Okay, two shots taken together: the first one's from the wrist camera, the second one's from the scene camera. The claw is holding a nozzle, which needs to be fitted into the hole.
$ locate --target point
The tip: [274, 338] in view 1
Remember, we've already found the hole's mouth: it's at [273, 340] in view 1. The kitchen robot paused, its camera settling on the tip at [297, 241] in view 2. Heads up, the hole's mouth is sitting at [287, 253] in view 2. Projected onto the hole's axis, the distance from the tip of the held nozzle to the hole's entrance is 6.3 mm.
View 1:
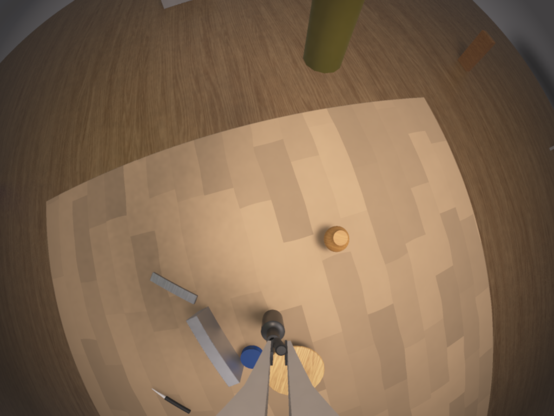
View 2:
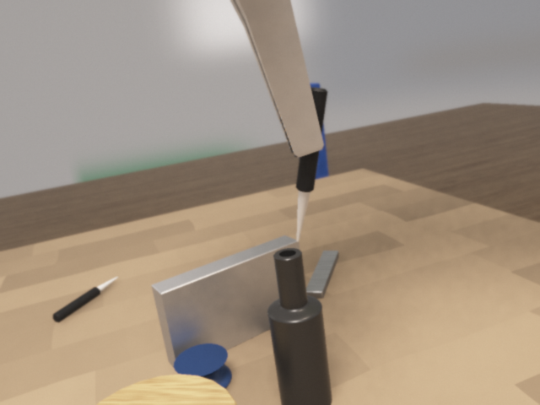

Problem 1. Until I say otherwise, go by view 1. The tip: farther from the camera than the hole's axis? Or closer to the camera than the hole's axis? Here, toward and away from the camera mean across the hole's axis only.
closer
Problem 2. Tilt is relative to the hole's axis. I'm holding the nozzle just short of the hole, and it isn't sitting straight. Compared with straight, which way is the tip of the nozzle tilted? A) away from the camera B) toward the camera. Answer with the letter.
A
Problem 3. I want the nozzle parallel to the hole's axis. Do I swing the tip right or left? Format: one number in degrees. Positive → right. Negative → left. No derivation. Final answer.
3
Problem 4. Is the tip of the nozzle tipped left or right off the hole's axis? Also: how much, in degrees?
left, 3°
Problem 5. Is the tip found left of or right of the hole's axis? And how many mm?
right, 2 mm
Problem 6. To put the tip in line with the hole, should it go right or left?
left
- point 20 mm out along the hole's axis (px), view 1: [273, 348]
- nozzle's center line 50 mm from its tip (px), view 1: [278, 345]
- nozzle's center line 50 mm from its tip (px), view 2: [311, 141]
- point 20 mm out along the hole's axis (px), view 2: [282, 215]
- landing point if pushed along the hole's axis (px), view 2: [299, 253]
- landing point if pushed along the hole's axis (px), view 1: [274, 336]
